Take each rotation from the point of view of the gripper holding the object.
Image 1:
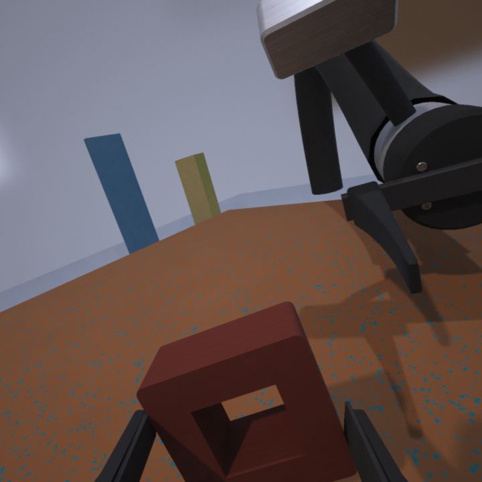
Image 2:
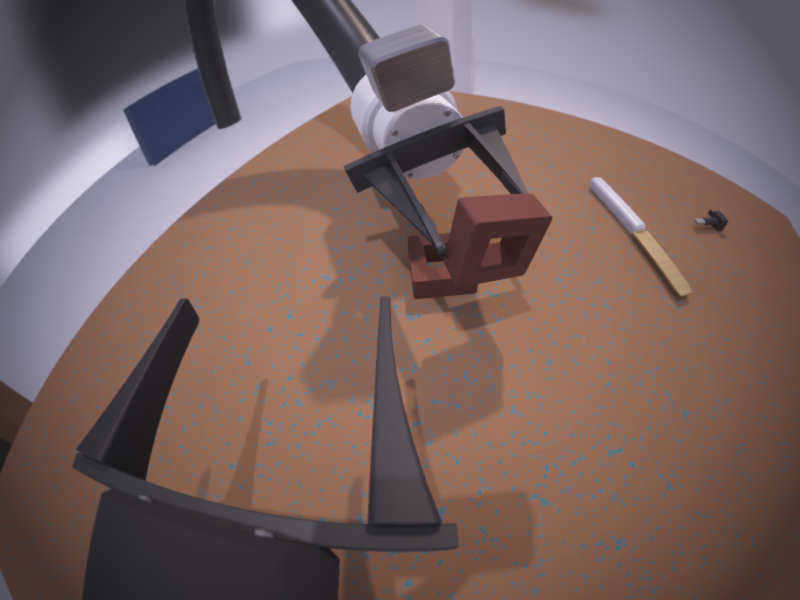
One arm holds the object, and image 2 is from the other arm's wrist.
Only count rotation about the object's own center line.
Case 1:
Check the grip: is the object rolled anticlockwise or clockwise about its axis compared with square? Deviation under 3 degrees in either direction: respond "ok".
anticlockwise
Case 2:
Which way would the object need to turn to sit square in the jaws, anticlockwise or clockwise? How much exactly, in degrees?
21.4 degrees clockwise
